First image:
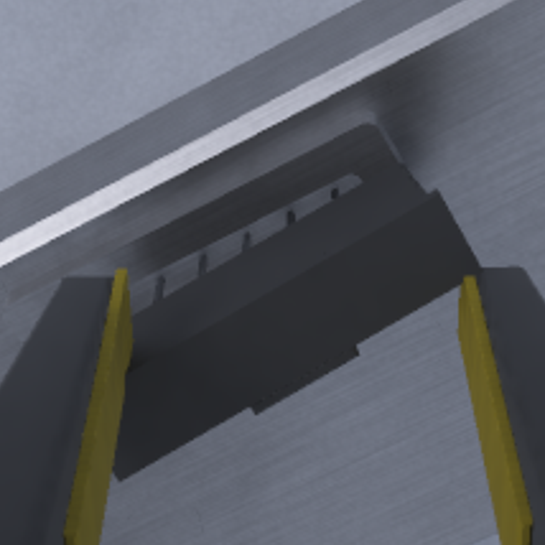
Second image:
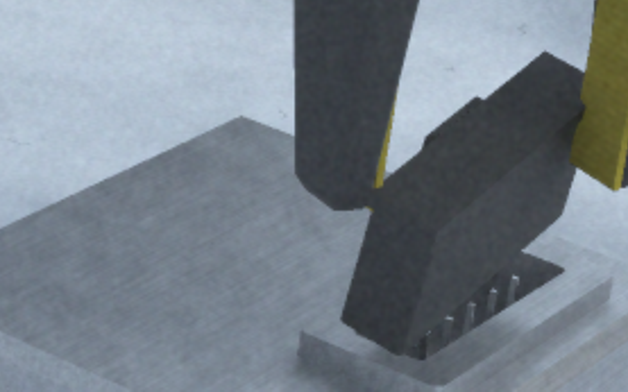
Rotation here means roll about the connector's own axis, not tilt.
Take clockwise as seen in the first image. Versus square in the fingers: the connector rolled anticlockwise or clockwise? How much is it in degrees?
Anticlockwise, 29 deg

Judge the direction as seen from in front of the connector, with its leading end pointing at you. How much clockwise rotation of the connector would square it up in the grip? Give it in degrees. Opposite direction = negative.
-29
